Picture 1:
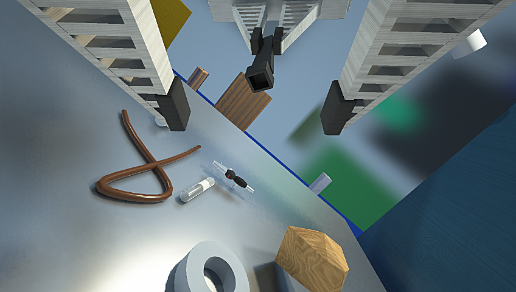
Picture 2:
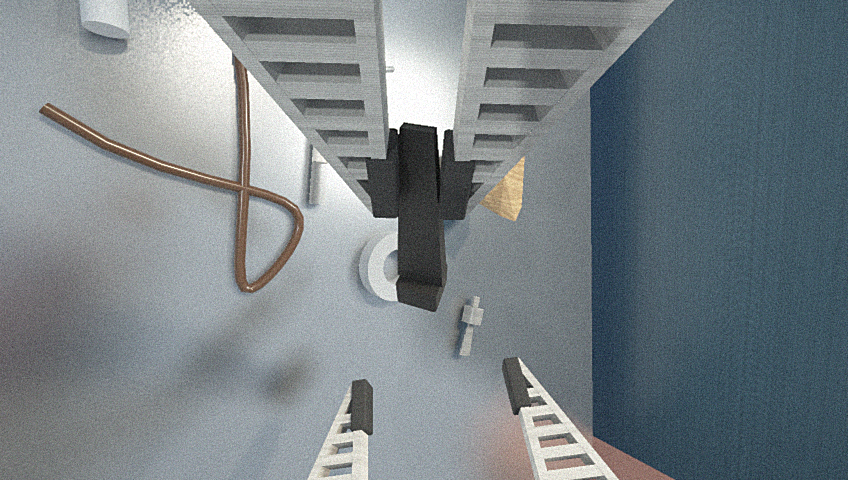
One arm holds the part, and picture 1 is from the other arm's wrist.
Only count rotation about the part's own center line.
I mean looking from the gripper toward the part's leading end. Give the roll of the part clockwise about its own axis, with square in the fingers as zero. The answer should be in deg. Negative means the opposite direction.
+18

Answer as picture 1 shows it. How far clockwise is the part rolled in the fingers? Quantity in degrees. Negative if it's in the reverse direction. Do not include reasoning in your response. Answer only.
-18

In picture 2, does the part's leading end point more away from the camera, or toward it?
away

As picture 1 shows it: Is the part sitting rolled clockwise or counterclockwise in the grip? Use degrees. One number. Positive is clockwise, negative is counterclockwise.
-18

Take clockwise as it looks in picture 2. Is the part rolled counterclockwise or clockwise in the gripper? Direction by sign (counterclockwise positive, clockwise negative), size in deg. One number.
-18
